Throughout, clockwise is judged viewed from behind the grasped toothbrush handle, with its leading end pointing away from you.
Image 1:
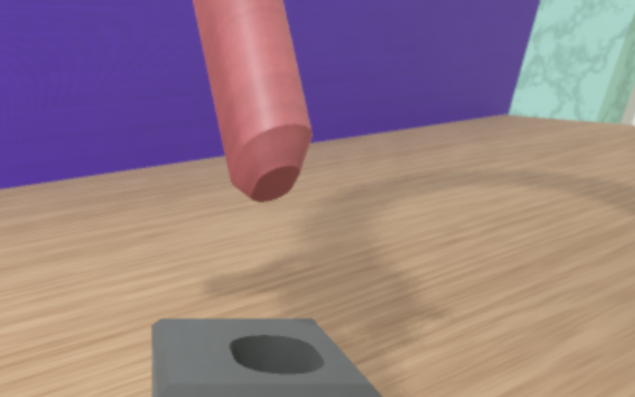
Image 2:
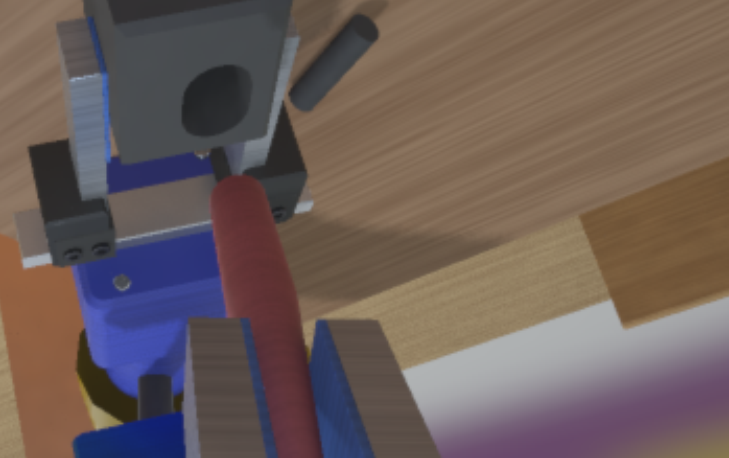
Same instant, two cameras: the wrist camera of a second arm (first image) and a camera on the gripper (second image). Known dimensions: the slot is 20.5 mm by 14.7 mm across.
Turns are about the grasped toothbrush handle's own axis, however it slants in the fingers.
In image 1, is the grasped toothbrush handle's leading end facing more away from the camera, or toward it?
Toward
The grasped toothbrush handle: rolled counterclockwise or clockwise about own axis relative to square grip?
Counterclockwise
